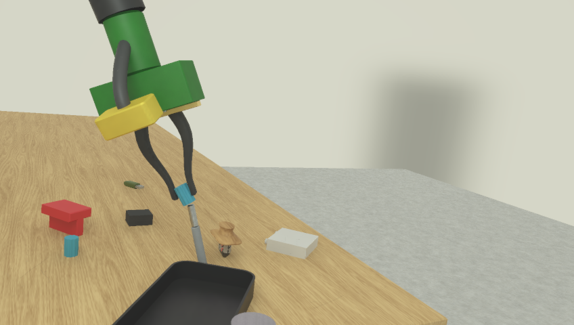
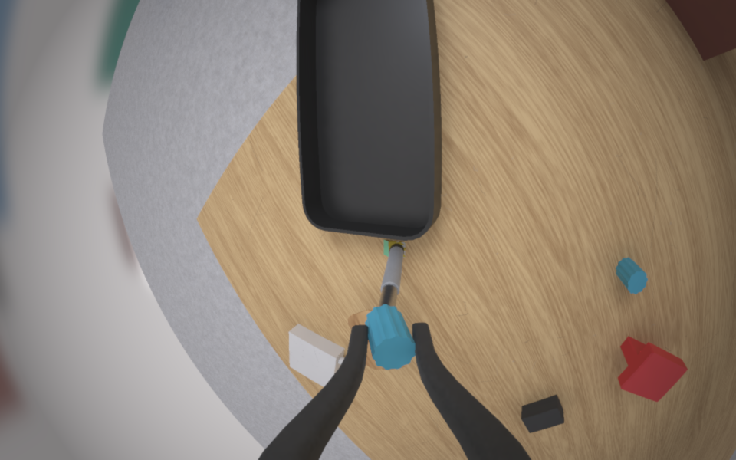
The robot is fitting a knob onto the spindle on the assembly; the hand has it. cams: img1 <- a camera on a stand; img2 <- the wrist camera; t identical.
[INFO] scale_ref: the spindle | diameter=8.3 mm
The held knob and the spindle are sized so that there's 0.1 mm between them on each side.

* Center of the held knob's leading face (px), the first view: (189,202)
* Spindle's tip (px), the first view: (190,204)
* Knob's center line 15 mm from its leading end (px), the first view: (183,191)
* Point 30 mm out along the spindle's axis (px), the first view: (185,179)
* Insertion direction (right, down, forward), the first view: [0.17, 0.98, 0.14]
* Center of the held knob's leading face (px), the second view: (383,320)
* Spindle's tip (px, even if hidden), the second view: (384,321)
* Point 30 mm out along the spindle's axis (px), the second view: (374,369)
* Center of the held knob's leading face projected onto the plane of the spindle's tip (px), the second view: (384,317)
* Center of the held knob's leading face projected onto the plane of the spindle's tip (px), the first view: (189,204)

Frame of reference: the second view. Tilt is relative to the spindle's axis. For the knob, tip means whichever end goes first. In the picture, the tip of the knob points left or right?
left

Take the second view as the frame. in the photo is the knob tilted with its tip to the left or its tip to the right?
left

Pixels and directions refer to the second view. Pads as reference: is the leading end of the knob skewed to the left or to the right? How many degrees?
10 deg left

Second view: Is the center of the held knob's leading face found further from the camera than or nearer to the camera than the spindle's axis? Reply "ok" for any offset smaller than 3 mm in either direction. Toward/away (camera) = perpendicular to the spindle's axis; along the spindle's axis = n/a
ok

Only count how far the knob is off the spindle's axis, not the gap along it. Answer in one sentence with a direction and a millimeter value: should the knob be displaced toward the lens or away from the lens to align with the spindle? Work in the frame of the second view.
It should be displaced 2.1 mm away from the lens.

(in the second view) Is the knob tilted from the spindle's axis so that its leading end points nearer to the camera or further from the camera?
Further

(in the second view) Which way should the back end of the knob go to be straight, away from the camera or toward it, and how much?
Away from the camera, 5 degrees.

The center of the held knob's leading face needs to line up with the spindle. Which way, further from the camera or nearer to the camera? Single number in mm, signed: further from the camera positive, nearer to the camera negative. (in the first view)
1.9

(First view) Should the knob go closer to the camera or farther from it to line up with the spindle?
Farther
